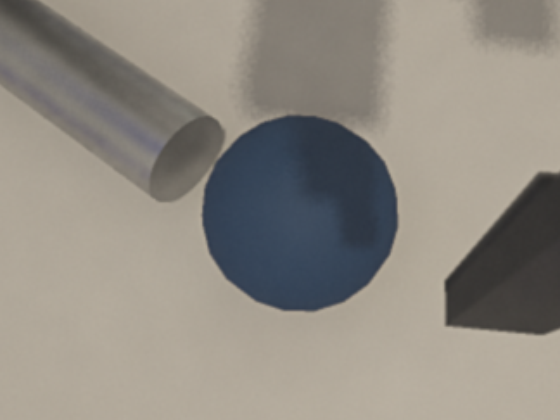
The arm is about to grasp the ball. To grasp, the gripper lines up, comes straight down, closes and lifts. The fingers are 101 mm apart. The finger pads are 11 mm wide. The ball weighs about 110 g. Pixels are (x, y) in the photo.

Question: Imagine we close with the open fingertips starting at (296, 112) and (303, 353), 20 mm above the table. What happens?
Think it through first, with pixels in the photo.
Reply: Way in: clear.
The fingers overlap it by 50 mm from their tips.
Width at the pads: 69 mm
Once gripped, the pads press on it head-on.
Weight: about 110 g
Center of mass: (301, 213), 2 mm horizontally from the middle of where it's gripped
The pads can hold that.
Answer: It's held firmly, and lifts cleanly.
